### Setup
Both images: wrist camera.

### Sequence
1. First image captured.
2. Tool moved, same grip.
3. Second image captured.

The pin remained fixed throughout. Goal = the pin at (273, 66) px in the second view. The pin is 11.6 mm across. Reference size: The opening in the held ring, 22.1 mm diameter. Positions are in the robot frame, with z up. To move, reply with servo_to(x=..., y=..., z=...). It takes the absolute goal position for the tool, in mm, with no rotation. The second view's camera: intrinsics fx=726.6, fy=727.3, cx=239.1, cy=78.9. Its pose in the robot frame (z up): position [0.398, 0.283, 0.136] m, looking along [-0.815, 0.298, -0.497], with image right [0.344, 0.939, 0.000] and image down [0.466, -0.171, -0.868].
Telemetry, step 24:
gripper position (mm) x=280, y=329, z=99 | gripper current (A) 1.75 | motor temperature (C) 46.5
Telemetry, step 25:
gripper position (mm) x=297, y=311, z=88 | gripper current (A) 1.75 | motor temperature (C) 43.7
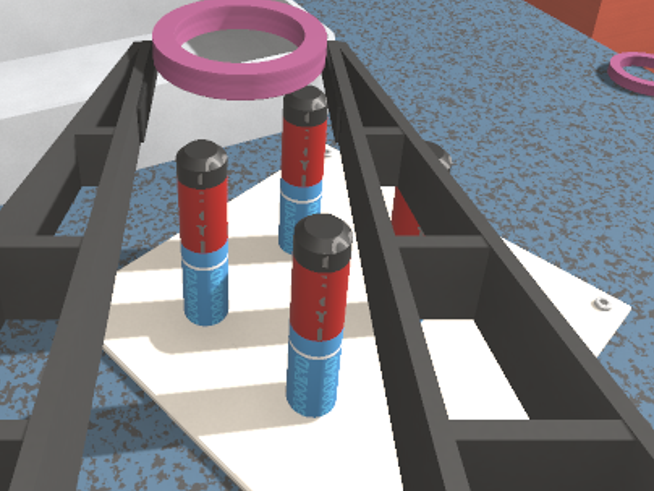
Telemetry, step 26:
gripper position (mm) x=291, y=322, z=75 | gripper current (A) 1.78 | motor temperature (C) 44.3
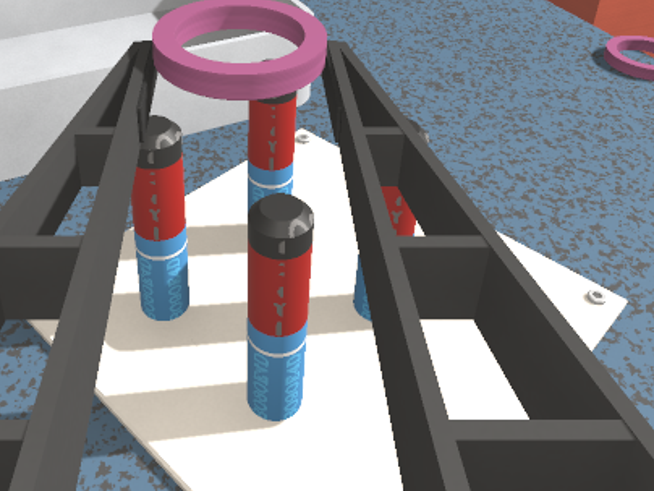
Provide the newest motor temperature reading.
44.3 C
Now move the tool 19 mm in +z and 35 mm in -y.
servo_to(x=291, y=287, z=94)
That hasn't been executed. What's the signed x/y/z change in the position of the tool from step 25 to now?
x=-6, y=11, z=-13
